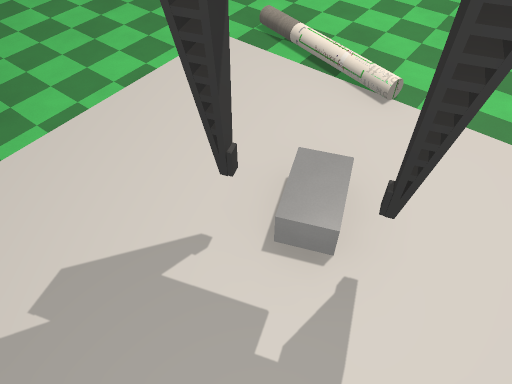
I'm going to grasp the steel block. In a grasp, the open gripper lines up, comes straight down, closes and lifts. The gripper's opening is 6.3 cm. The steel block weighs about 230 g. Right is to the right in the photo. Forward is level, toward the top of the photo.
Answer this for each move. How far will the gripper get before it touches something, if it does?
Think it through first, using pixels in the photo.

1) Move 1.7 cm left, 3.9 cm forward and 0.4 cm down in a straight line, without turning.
Path of the gripper's tip: (304, 190) to (262, 136)
Height above the table: 3.9 cm to 3.5 cm
Nothing is in the way.
Answer: All the way
